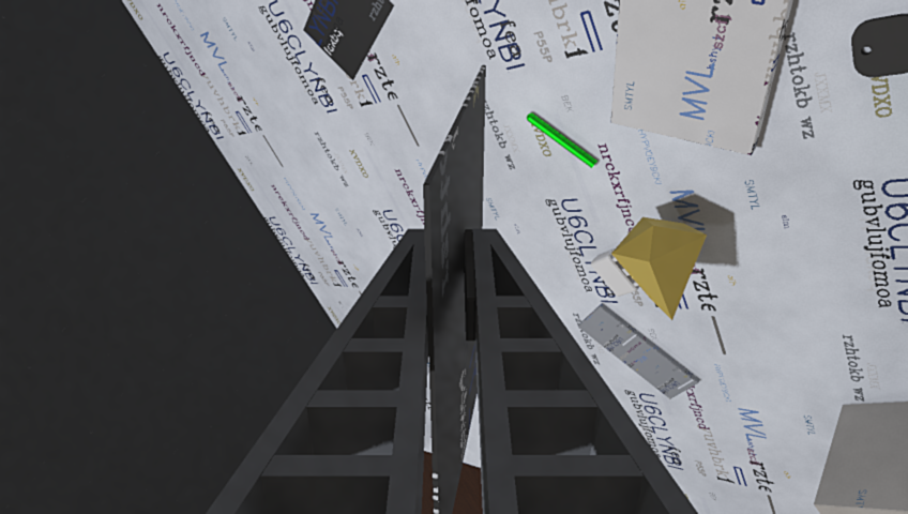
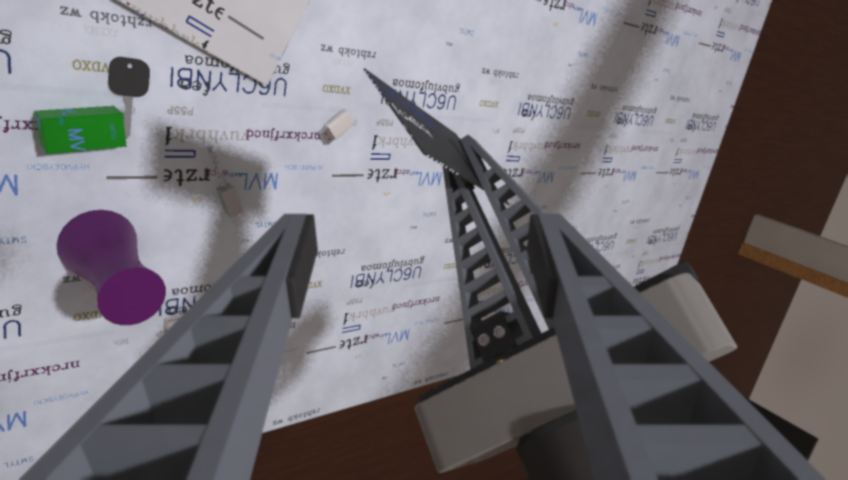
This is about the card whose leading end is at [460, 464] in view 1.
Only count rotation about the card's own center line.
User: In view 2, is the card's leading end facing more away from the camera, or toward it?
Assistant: toward
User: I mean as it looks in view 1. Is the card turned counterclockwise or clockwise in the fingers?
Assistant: clockwise
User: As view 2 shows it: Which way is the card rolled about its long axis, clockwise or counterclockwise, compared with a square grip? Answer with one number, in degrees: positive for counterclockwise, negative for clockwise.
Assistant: 10
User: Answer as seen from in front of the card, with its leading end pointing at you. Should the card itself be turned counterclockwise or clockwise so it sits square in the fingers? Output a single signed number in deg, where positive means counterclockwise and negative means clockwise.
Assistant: -10
